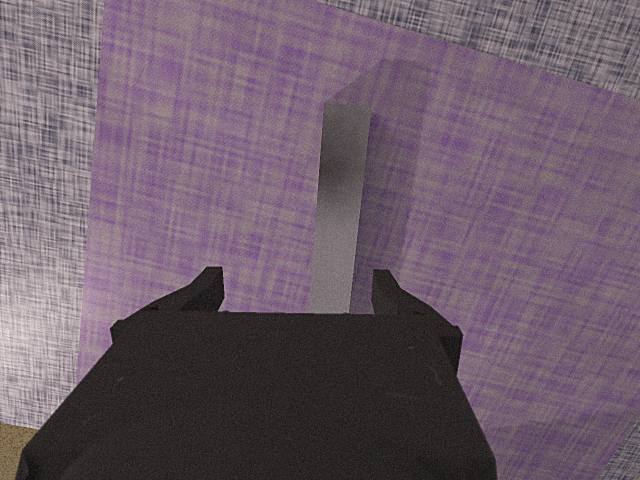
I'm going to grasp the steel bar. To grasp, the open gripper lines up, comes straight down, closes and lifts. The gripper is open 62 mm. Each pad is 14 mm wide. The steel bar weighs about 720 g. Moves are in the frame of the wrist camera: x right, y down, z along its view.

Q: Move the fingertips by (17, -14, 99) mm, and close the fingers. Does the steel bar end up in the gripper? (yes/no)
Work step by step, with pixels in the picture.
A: Open fingertips: (284, 245) and (377, 247)
Their height above the table: 10 mm
Way in: clear.
The fingers overlap it by 11 mm from their tips.
Width at the pads: 27 mm
Once gripped, the pads press on it head-on.
Weight: about 720 g
Center of mass: (334, 236), 8 mm horizontally from the middle of where it's gripped
The pads can hold that.
Answer: yes

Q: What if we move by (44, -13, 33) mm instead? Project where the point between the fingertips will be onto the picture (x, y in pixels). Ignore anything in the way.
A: (389, 249)

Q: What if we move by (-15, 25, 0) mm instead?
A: (263, 344)

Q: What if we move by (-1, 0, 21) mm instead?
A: (299, 278)

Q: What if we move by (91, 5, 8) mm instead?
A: (507, 294)

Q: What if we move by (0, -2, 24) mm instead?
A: (300, 273)

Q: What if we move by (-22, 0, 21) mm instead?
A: (253, 278)

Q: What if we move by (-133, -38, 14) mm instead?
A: (3, 196)

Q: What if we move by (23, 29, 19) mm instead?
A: (349, 342)
